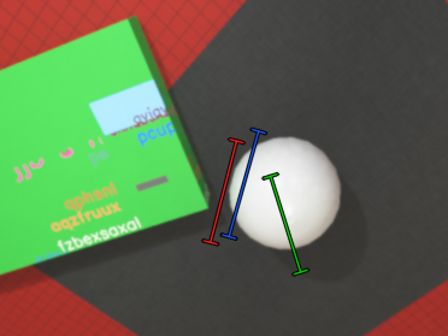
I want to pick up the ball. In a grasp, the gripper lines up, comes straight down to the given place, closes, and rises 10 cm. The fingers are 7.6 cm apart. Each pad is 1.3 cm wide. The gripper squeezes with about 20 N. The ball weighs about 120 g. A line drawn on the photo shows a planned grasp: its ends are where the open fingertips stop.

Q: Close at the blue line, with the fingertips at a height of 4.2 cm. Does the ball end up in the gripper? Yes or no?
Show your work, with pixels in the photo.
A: Open fingertips: (228, 236) and (258, 131)
Way in: clear.
The fingers overlap it by 2.3 cm from their tips.
They meet a corner or a slope.
That's too steep for friction to hold.
Answer: No
